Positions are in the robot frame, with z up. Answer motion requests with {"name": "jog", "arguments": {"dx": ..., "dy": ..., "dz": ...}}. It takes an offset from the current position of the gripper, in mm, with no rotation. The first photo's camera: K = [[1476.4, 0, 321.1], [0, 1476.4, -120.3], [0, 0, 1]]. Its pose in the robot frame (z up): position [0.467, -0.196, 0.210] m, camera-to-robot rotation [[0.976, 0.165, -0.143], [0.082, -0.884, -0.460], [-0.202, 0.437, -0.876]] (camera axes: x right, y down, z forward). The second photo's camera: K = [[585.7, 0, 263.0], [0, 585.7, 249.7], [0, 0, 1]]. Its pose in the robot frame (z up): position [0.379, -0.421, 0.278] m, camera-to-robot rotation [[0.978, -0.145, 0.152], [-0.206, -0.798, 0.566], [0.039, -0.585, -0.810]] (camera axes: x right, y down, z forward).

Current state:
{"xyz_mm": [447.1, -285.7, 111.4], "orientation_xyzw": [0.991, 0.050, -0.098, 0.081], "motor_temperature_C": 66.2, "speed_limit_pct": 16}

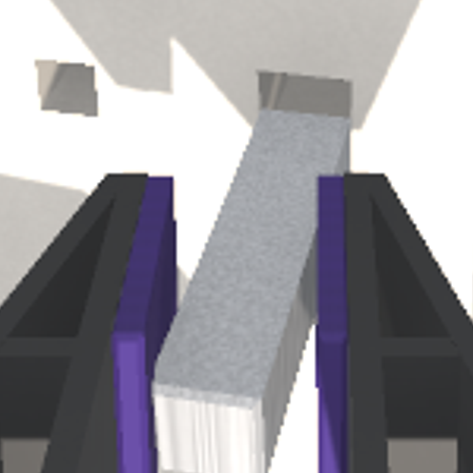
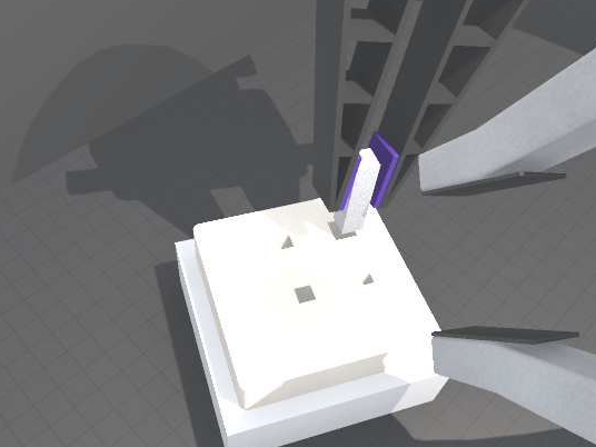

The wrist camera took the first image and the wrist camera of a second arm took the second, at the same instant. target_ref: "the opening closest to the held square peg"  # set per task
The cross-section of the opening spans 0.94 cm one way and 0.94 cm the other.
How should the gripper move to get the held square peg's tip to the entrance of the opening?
{"name": "jog", "arguments": {"dx": -1.3, "dy": 0.9, "dz": -3.8}}
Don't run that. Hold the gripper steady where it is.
{"name": "jog", "arguments": {"dx": 0.0, "dy": 0.0, "dz": 0.0}}
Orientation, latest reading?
[0.991, 0.050, -0.098, 0.081]
